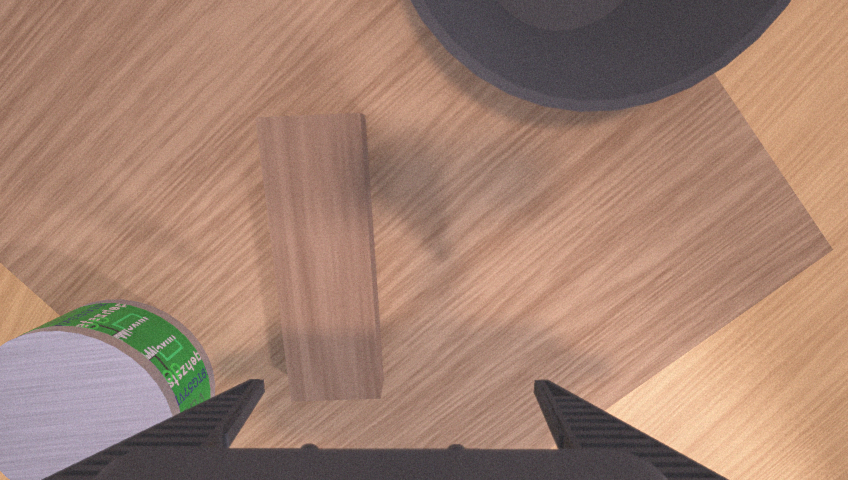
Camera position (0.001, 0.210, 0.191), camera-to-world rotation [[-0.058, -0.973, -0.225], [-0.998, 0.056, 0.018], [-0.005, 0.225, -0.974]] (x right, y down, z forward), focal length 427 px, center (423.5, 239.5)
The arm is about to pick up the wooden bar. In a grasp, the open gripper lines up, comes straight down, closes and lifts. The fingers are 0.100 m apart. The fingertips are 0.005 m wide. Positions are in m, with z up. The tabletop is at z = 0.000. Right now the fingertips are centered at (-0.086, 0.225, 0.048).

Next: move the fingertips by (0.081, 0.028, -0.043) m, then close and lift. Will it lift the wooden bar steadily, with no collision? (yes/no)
yes

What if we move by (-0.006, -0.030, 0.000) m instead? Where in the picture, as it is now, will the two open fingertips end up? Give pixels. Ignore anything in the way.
(347, 396) and (615, 396)

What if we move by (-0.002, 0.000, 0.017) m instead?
(246, 418) and (546, 418)
